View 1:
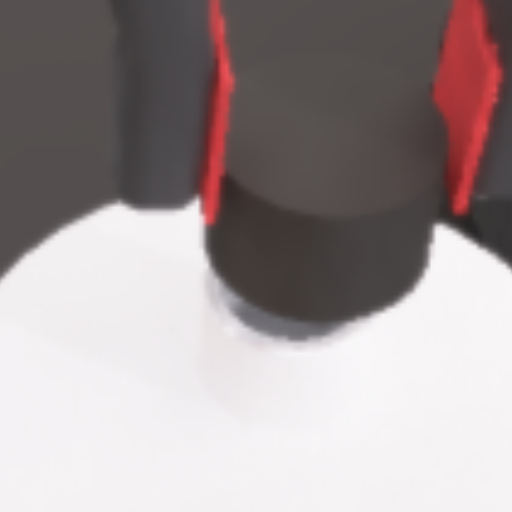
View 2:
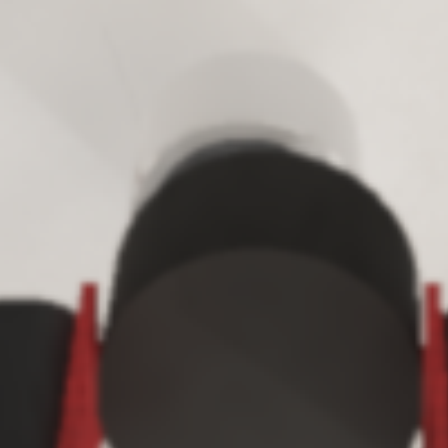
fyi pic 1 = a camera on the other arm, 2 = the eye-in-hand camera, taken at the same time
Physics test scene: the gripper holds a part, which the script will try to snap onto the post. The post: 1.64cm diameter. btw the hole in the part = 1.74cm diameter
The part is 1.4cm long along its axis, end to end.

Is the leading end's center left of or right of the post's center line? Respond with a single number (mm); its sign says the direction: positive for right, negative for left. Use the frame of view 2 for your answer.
2

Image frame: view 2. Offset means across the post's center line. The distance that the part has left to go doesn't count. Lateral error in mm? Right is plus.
2 mm

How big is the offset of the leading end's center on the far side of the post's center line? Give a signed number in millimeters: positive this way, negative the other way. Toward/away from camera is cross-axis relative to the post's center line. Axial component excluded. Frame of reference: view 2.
1

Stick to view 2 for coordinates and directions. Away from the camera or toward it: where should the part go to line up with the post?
Toward it
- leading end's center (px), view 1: (315,240)
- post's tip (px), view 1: (290,286)
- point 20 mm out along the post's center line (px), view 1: (309,129)
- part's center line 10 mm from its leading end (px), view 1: (324,161)
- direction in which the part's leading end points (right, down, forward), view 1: [0.03, 0.71, 0.70]
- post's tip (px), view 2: (245,225)
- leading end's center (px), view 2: (266,286)
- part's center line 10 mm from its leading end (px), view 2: (261,365)
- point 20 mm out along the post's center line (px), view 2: (237,378)
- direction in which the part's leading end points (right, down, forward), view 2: [0.01, -0.29, 0.96]
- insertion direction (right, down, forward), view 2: [0.00, -0.29, 0.96]
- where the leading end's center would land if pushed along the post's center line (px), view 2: (268,236)
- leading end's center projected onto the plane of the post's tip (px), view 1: (308,292)

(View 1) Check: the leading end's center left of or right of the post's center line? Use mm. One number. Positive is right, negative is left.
2

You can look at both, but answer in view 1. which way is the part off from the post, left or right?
right
